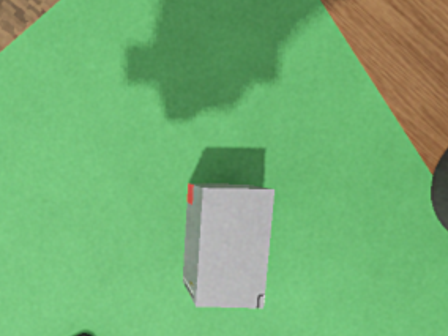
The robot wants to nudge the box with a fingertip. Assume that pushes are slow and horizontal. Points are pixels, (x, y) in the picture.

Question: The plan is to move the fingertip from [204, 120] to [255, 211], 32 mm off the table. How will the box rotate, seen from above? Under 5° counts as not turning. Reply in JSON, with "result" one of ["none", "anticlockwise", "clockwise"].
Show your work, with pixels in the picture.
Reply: In the picture, it goes mostly down.
The center of mass is at [222, 241].
The push's line passes right of the center of mass.
Pushing down, right of the center of mass, turns it clockwise.
Answer: {"result": "clockwise"}
